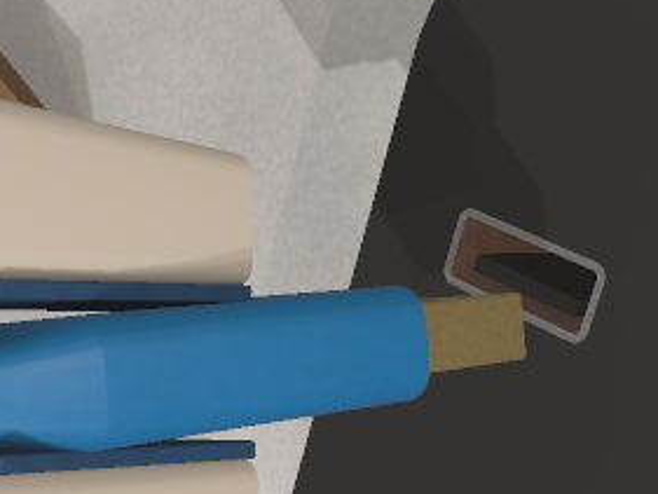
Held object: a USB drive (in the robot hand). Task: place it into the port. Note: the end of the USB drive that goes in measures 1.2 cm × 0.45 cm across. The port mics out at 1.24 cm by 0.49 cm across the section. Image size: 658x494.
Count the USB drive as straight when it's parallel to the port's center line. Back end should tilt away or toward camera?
toward

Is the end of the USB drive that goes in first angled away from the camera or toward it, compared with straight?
toward

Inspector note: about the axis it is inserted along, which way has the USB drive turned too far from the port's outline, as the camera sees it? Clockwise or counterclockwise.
counterclockwise

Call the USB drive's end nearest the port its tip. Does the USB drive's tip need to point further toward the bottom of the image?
Yes

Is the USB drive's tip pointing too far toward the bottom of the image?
No

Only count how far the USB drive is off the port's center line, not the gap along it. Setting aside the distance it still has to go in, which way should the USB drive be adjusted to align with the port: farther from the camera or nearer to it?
Farther

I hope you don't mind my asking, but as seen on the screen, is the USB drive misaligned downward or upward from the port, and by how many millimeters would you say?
Downward, 3.7 mm

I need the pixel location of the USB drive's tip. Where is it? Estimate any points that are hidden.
(459, 328)

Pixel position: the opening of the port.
(521, 273)

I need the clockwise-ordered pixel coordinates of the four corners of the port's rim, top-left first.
(467, 214), (599, 272), (578, 336), (449, 274)

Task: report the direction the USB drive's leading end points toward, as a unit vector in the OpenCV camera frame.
[0.83, -0.10, 0.54]

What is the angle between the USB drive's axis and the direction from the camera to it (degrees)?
44 degrees

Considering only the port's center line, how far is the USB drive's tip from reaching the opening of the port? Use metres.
0.0081 m

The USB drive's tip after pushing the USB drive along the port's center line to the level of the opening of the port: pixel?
(530, 323)
